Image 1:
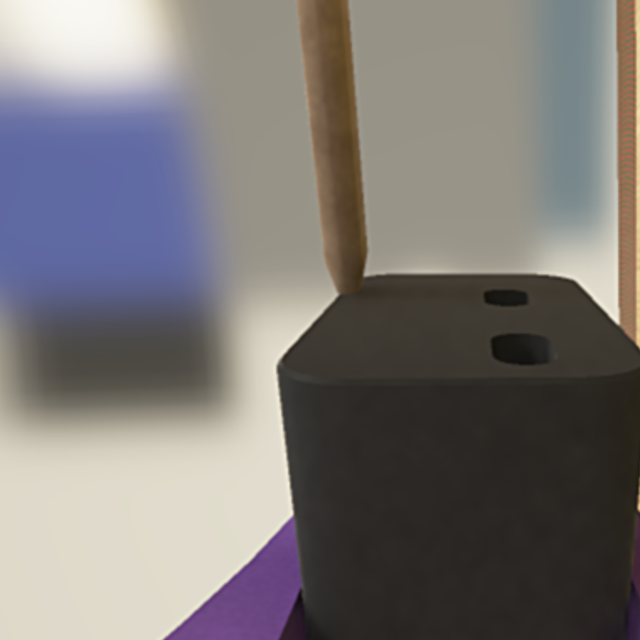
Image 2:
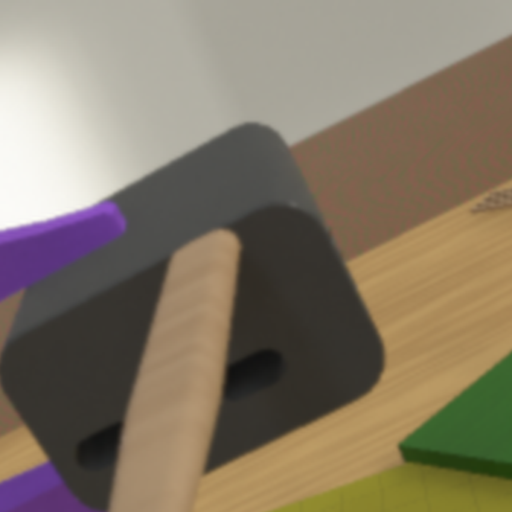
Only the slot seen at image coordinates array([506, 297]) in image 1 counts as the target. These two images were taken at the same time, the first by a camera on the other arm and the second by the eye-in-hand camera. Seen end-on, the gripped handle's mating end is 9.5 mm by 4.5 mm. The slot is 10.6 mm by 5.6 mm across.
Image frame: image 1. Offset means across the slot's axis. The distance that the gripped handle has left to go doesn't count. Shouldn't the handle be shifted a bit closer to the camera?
Yes
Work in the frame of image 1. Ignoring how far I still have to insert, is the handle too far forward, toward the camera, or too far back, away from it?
It's too far back.
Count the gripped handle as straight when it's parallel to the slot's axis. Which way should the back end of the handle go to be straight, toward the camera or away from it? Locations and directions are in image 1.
Away from the camera, by 6°.
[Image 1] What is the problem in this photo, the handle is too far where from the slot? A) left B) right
A
